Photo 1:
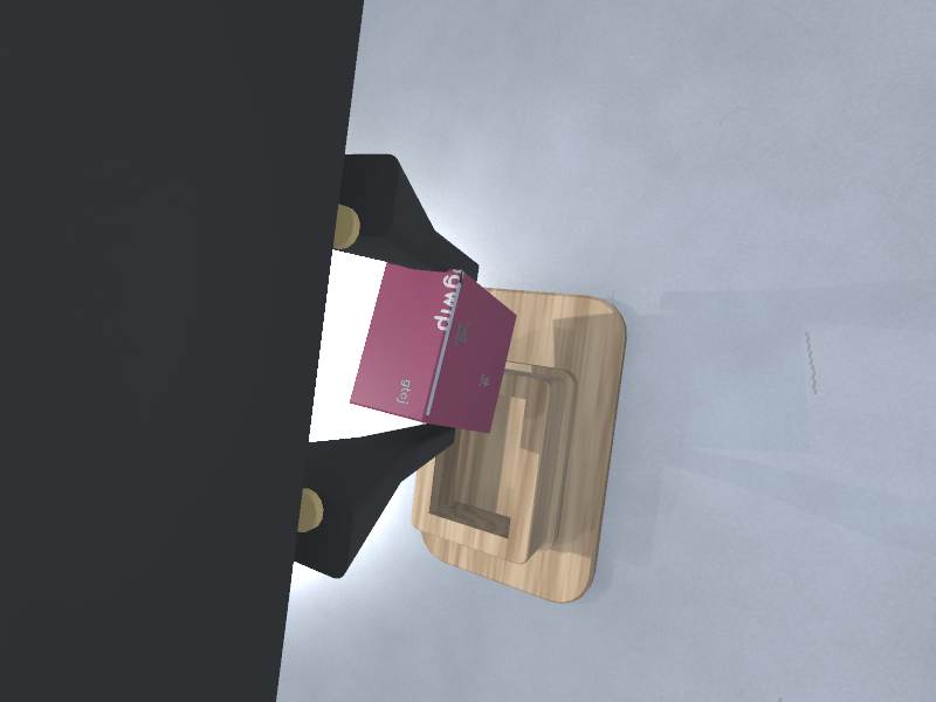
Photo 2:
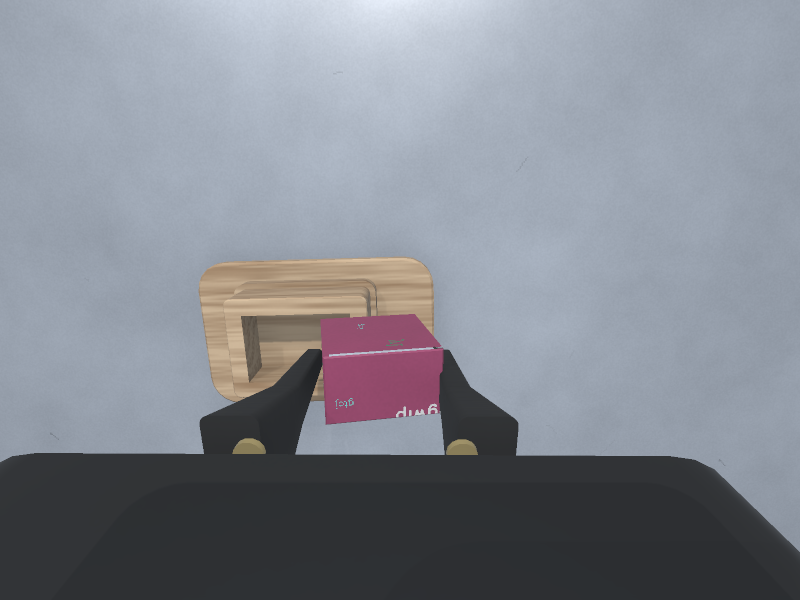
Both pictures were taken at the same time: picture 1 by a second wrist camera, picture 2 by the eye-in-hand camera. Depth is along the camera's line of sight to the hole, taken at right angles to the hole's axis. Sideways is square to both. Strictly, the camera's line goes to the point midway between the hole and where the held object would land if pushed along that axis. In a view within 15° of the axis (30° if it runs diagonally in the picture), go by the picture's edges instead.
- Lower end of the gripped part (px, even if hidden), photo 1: (471, 367)
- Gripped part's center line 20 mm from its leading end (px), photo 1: (435, 351)
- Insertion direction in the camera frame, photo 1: [0.45, 0.01, 0.89]
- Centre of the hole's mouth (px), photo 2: (298, 348)
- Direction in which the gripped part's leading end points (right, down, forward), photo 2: [-0.19, -0.24, 0.95]
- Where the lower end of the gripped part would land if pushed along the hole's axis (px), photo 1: (477, 367)

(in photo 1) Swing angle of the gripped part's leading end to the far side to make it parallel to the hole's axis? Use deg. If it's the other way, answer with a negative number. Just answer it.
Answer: -5

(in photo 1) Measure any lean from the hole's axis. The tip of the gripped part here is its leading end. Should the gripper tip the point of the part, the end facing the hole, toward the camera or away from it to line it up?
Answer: Toward the camera
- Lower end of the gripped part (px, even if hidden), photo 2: (368, 342)
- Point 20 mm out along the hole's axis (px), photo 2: (282, 372)
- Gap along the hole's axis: 3 mm

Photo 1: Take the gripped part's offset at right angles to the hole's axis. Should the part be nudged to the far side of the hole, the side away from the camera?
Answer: Yes

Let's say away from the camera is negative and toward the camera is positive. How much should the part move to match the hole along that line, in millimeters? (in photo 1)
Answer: -7 mm
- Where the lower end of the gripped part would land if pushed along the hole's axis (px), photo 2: (369, 339)
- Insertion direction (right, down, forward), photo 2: [0.01, -0.24, 0.97]
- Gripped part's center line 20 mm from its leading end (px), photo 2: (377, 366)
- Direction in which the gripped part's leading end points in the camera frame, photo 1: [0.42, 0.21, 0.89]

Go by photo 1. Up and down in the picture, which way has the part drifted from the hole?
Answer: Up

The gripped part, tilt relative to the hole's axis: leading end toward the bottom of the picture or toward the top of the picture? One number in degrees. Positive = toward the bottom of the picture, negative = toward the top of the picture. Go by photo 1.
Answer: 11

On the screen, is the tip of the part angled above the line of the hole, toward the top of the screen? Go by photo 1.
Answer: No

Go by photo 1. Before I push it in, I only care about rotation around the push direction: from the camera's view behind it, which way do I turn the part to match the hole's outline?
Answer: Counterclockwise

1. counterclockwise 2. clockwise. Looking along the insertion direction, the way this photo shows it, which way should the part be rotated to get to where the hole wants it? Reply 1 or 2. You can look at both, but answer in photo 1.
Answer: 1
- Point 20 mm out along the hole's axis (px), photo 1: (436, 474)
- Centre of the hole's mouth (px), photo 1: (475, 459)

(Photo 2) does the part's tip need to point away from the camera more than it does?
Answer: no

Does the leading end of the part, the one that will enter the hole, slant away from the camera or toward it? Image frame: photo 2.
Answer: away
